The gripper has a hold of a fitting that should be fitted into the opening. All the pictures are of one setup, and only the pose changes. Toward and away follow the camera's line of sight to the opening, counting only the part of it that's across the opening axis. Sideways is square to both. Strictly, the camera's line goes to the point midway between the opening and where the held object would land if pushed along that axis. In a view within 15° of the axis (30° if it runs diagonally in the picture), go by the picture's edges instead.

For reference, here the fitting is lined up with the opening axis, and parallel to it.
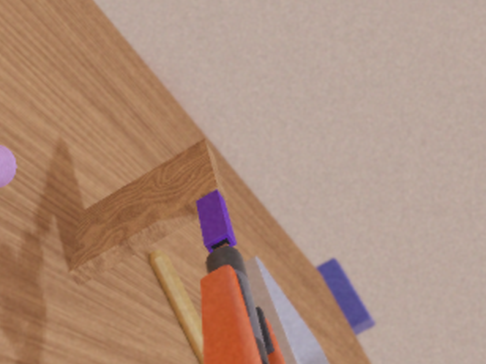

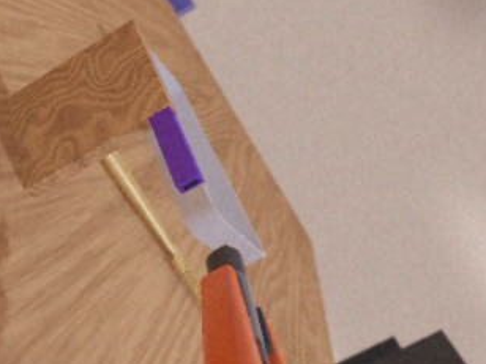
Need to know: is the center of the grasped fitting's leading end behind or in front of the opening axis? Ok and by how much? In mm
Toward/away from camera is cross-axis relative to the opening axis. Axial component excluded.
Behind, 3.0 mm

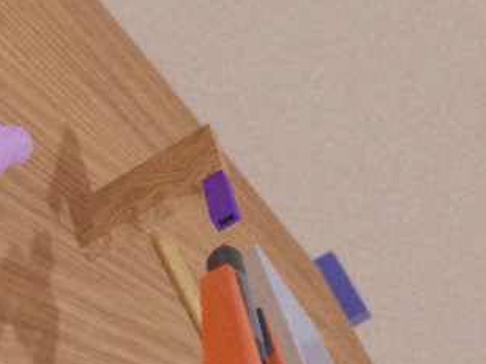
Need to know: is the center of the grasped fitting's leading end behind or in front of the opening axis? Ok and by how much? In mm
Behind, 1.2 mm

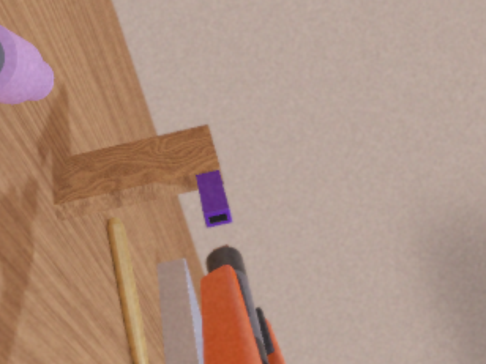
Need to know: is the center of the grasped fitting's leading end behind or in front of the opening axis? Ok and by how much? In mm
Behind, 3.8 mm

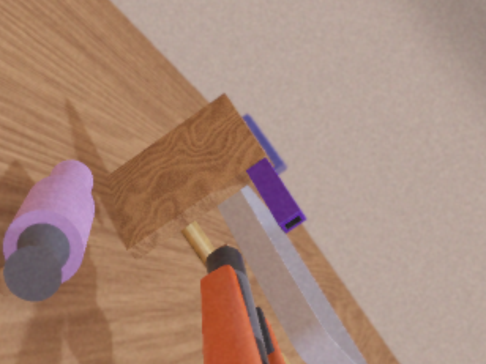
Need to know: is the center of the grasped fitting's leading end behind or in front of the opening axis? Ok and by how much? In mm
In front, 13.7 mm

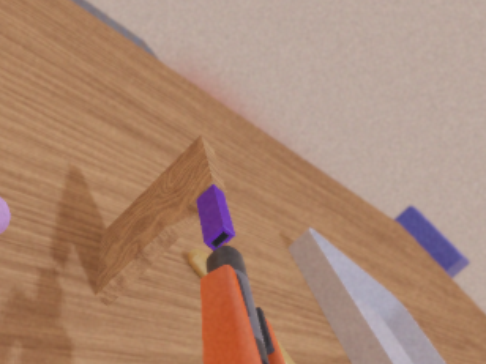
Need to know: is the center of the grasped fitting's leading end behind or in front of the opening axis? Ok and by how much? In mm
Behind, 0.1 mm
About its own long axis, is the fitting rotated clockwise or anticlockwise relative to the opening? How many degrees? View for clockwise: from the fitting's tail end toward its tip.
0.0°

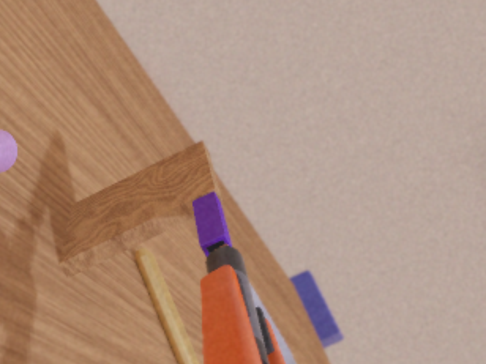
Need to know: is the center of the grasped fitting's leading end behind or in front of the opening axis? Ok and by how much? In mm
0.0 mm
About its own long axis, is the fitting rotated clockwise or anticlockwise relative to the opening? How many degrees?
Anticlockwise, 4.6°
